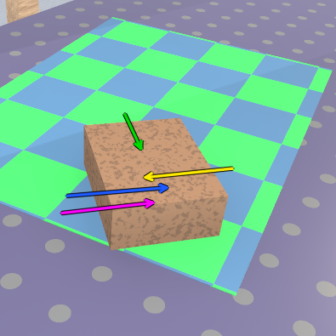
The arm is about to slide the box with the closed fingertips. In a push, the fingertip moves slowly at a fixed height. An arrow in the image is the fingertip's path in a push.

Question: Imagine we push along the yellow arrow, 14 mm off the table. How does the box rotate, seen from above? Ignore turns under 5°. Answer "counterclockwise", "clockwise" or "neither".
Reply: neither

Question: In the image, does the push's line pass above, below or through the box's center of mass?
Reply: Through it

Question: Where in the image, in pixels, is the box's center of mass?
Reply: (148, 177)

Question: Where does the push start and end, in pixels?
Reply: From (232, 168) to (145, 177)
